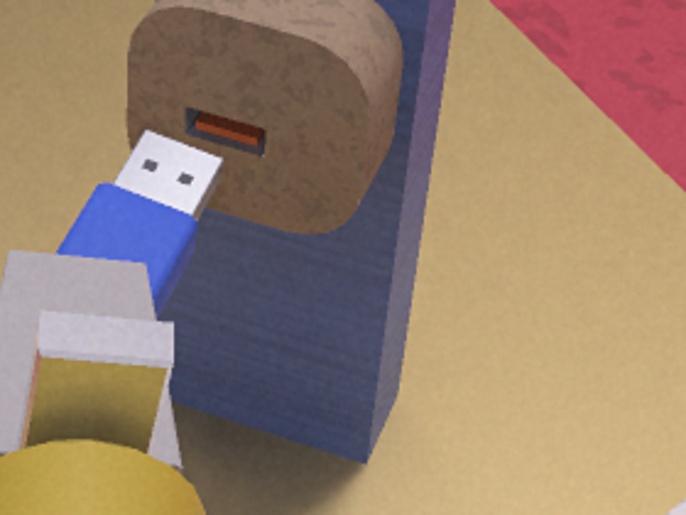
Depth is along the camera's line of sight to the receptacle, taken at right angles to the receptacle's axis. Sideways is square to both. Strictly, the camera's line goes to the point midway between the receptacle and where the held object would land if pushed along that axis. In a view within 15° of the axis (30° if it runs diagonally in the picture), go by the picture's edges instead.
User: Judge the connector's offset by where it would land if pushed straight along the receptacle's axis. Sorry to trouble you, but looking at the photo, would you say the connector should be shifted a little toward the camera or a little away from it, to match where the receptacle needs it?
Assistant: away
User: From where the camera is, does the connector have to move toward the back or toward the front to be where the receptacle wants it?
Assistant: back
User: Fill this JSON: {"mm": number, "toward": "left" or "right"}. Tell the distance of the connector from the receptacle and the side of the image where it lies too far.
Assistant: {"mm": 3.0, "toward": "left"}
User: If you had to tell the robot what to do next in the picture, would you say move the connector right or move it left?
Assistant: I'd say move it right.
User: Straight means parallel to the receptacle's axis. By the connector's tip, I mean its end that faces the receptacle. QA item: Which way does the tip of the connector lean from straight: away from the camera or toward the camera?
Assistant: The tip leans 10° toward the camera.
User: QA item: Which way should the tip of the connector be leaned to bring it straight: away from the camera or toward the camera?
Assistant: The tip should be leaned 10° away from the camera.
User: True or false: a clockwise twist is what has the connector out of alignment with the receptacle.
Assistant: True
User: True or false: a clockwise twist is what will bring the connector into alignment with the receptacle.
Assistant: False
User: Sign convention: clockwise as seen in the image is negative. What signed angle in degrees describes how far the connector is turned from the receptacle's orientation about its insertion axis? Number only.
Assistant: -7
